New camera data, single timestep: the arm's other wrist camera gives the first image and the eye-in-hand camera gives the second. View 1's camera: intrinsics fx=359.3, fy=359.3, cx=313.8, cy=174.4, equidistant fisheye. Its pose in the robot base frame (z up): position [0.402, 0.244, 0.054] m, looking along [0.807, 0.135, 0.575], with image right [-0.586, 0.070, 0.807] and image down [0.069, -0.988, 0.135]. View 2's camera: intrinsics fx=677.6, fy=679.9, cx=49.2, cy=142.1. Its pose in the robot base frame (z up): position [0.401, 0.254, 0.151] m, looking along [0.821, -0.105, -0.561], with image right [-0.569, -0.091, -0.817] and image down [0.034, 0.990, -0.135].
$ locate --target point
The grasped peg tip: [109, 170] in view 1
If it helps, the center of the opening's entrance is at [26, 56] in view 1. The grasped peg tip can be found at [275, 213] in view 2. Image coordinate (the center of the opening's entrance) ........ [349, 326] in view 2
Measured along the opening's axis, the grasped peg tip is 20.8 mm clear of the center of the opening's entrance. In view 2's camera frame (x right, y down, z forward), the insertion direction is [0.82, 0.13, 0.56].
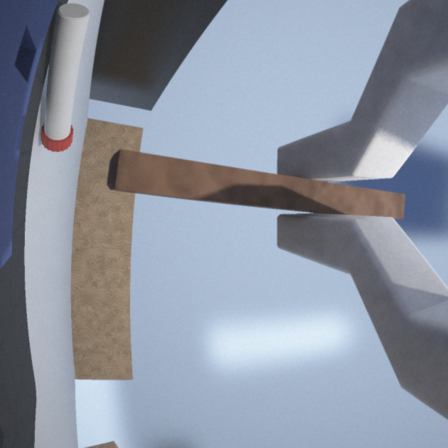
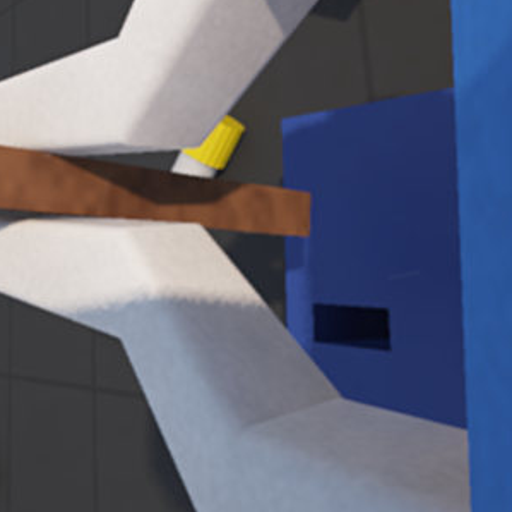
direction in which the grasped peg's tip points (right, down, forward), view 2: [0.82, 0.13, 0.56]
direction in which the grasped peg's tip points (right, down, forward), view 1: [-0.81, -0.14, -0.57]
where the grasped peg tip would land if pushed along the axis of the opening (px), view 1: [5, 154]

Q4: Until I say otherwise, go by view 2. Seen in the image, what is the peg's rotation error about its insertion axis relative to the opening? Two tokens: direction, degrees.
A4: clockwise 4.4
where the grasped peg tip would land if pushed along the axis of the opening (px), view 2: [347, 222]
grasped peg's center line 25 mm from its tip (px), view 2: [164, 200]

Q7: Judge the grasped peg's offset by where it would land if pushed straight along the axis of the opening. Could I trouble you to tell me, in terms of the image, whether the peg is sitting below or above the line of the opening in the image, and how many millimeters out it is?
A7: Above, 18.1 mm

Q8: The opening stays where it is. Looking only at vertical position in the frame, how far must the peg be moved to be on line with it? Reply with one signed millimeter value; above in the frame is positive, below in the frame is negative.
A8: -18.1 mm
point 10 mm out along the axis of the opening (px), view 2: [315, 327]
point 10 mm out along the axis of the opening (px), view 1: [74, 65]
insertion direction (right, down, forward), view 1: [-0.81, -0.14, -0.57]
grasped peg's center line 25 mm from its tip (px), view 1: [230, 187]

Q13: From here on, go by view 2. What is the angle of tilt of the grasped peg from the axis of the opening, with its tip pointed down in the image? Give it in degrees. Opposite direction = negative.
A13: 0.0

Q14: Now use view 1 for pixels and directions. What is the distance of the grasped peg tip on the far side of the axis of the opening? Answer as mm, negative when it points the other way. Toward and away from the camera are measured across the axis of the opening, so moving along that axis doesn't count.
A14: -2.7

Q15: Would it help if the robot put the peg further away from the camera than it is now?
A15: Yes
